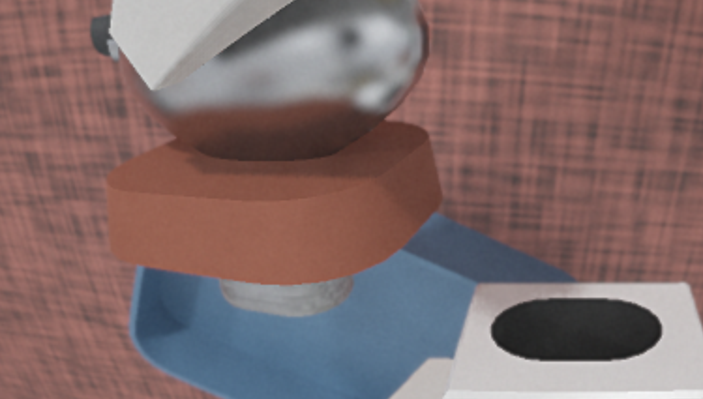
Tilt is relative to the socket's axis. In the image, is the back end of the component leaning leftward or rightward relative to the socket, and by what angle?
Rightward, 2°

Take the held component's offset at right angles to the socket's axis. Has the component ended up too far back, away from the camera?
Yes

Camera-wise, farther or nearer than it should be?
Farther

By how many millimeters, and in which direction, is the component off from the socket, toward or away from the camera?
11.6 mm away from the camera

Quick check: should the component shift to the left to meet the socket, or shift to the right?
It should shift to the right.

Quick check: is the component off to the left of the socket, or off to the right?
It's off to the left.

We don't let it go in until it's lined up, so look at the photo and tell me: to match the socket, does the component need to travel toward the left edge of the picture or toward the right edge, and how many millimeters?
Toward the right edge, 42.0 mm

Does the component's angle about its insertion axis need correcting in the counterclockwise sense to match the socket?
Yes.

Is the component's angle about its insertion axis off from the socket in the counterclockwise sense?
No.

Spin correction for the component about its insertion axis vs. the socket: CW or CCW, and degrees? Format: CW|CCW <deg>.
CCW 8
